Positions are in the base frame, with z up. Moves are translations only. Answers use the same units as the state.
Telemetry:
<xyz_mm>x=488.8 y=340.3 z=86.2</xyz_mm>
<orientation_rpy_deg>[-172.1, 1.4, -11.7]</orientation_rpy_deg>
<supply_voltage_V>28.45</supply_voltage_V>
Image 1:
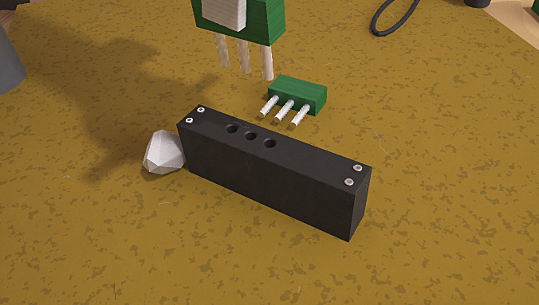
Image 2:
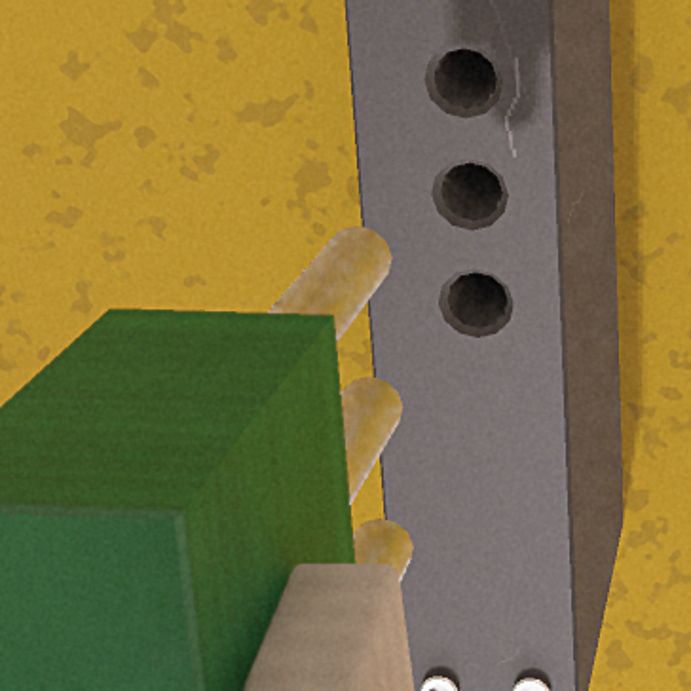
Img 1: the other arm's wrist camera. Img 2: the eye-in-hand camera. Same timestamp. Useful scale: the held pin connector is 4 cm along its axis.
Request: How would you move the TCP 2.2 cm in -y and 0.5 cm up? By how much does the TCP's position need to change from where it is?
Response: x=0.0 y=-22.0 z=5.0
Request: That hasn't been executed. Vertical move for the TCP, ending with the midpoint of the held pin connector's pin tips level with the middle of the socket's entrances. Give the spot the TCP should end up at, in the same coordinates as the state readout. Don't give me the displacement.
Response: x=488.8 y=340.3 z=47.3
